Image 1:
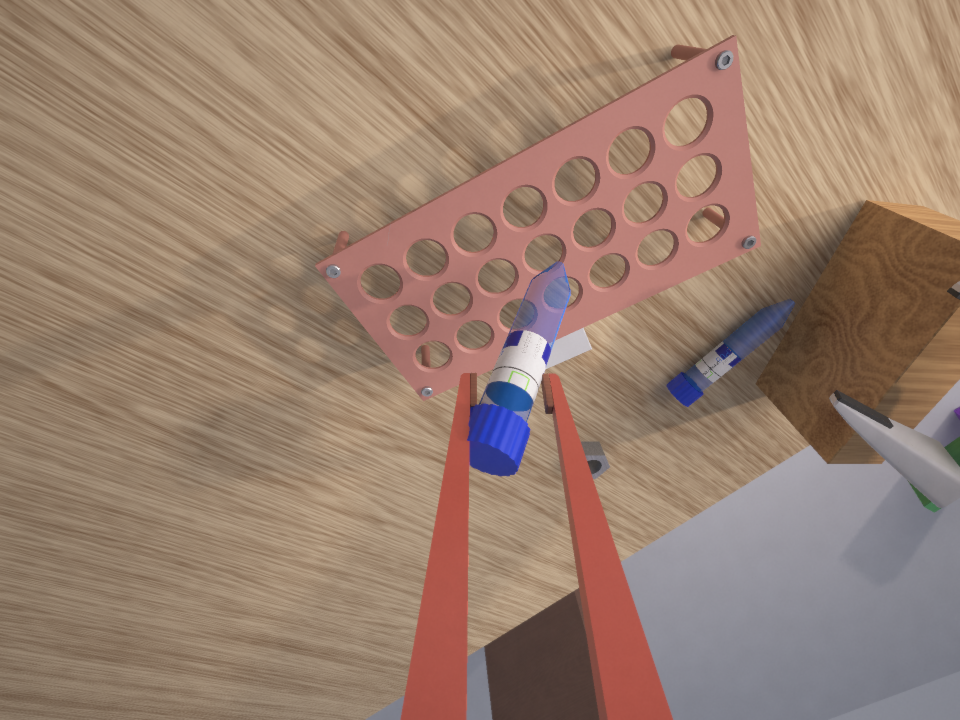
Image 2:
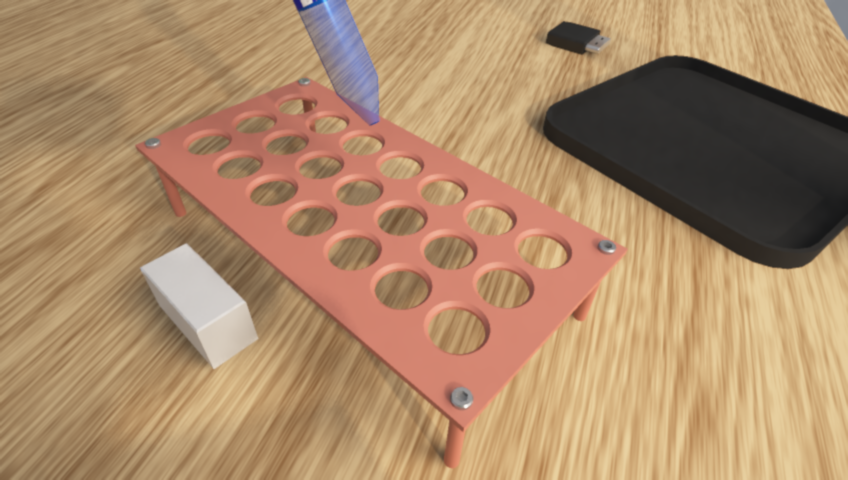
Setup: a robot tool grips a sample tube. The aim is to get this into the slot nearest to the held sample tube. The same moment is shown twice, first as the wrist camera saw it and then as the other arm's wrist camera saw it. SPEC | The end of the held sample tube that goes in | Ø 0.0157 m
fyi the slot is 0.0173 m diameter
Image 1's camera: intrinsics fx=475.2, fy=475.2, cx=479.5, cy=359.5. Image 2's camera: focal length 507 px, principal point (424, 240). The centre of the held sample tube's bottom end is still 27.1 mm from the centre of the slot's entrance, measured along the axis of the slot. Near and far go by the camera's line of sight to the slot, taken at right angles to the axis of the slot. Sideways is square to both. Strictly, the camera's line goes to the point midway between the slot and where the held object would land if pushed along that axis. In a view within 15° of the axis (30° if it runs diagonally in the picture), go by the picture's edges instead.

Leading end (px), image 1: (559, 265)
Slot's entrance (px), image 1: (544, 254)
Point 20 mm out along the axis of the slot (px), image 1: (555, 275)
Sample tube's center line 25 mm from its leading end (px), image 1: (542, 310)
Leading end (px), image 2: (374, 123)
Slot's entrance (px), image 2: (358, 189)
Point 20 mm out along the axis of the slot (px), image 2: (354, 145)
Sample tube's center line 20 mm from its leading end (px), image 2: (350, 69)
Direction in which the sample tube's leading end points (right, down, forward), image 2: [0.38, 0.84, 0.38]
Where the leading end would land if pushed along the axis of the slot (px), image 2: (376, 183)
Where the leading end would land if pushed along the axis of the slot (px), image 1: (543, 237)
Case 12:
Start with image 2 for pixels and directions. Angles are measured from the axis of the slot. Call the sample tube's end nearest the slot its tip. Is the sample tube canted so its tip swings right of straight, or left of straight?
Right
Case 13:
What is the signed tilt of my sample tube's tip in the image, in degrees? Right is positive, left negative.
21°
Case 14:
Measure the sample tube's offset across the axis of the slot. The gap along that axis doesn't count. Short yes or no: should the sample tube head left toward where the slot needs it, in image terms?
Yes
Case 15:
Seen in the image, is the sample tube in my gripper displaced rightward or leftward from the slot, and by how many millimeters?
Rightward, 8 mm
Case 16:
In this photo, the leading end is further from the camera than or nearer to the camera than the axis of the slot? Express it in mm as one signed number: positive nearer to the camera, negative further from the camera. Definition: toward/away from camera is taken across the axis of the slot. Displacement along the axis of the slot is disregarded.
-3
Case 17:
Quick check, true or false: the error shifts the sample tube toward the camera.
False
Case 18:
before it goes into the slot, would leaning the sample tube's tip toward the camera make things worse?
yes
